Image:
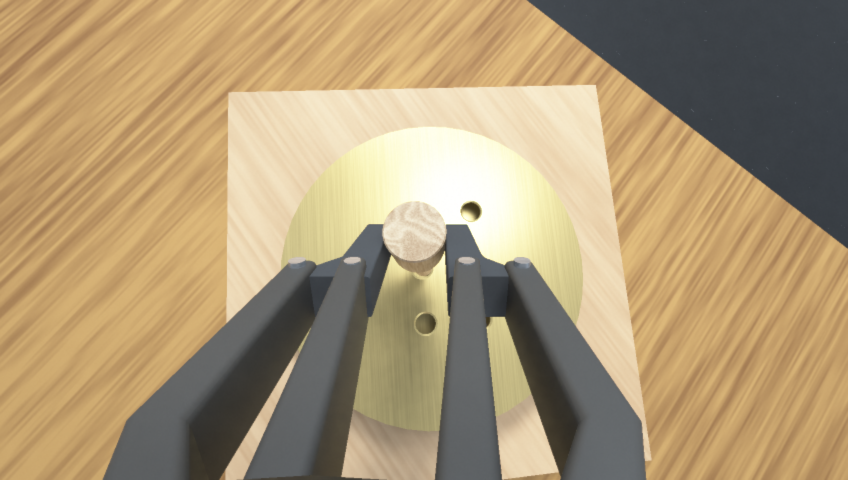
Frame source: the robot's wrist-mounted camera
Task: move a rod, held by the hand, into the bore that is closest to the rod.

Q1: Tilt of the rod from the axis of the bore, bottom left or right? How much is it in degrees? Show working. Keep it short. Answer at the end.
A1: Bottom at (423, 267)
50 mm back along its center line: (418, 248)
If it were straight, that would be at (429, 257)
The difference has a component of 10.4 px left
At about 2.46 px/mm, that's 10.4 / 2.46 = 4.2 mm
Its upper end leans asin(4.2 / 50) = 5° that way, so its bottom points right
So: 5° right
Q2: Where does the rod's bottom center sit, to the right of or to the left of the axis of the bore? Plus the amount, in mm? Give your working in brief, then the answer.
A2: Bottom at (423, 267), bore at (421, 267)
Gap along the axis ≈ 15.8 mm
Pushed straight in, it lands at (422, 269)
Its miss has a component of 0.2 px right
Scale that way ≈ 1.69 px/mm
Offset = 0.2 / 1.69 = 0.1 mm
So: 0.1 mm right
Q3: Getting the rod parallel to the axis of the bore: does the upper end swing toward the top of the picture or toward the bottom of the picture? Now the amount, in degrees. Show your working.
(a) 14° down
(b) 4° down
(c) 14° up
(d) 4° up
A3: Bottom at (423, 267)
50 mm back along its center line: (418, 248)
If it were straight, that would be at (429, 257)
The difference has a component of 8.9 px toward the top of the picture
At about 2.45 px/mm, that's 8.9 / 2.45 = 3.6 mm
Its upper end leans asin(3.6 / 50) = 4° that way, so its bottom points toward the bottom of the picture
So: b
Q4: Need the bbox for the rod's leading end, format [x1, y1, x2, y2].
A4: [414, 258, 432, 276]
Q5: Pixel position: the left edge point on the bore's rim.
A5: (411, 267)
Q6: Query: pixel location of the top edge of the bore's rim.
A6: (422, 257)
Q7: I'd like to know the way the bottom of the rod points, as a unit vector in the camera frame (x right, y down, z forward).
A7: [0.00, 0.22, 0.98]
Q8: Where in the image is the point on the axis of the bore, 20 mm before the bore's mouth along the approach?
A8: (423, 264)
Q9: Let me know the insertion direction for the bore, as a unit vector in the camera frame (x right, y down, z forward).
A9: [-0.08, 0.14, 0.99]
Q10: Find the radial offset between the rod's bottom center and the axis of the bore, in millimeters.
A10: 1.0
